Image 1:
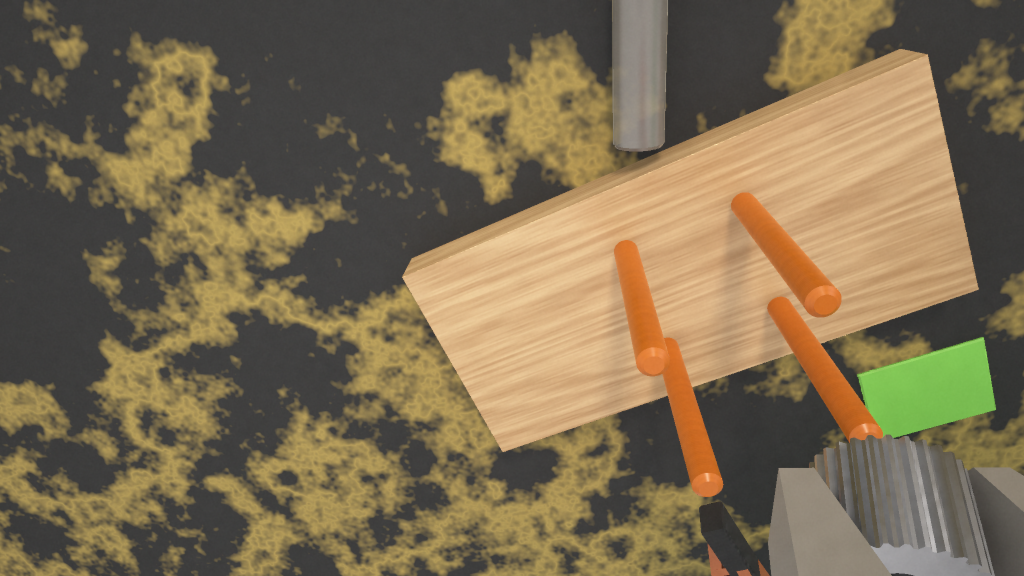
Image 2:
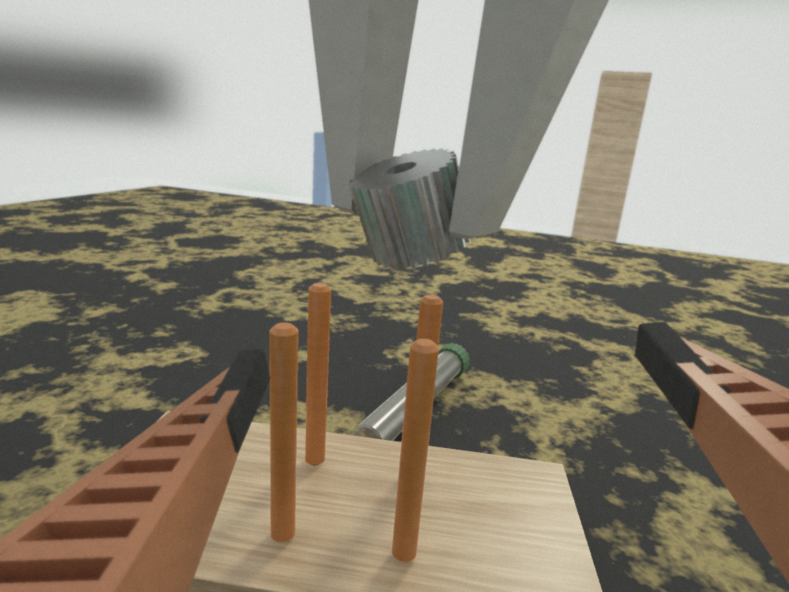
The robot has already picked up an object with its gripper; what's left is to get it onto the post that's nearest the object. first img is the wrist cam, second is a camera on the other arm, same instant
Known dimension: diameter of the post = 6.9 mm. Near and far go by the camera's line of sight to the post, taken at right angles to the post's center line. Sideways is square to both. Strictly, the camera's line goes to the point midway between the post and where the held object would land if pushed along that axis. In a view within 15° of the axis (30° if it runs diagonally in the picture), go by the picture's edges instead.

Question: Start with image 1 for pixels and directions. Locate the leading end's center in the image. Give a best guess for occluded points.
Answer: (884, 477)

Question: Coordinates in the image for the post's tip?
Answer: (868, 440)

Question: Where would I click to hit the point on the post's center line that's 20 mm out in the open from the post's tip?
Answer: (914, 508)

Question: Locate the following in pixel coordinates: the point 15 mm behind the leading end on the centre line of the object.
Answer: (897, 558)

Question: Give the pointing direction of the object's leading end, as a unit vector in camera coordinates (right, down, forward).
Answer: [0.24, -0.68, 0.69]

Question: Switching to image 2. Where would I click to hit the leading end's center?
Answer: (421, 243)

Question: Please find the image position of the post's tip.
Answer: (425, 342)

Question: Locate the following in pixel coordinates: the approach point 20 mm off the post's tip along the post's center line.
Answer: (433, 260)

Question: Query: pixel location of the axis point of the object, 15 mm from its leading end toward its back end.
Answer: (406, 185)

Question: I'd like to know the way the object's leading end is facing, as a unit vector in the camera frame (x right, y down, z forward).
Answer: [0.27, 0.84, 0.47]

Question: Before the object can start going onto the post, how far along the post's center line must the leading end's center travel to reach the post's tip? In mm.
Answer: 21 mm

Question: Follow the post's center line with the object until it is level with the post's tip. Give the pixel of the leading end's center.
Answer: (414, 324)

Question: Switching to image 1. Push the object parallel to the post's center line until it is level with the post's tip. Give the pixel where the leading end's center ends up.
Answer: (839, 407)

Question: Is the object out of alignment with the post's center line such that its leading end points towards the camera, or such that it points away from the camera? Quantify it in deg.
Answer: towards, 9°

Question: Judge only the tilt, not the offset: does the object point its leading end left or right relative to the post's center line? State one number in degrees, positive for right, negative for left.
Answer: 20

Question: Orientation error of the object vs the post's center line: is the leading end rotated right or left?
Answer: right

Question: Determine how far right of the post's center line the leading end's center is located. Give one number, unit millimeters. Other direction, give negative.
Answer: -1

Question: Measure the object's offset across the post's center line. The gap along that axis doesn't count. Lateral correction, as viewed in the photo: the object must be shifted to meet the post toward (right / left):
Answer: Right

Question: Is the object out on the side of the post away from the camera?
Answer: No

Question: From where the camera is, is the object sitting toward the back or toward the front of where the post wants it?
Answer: front
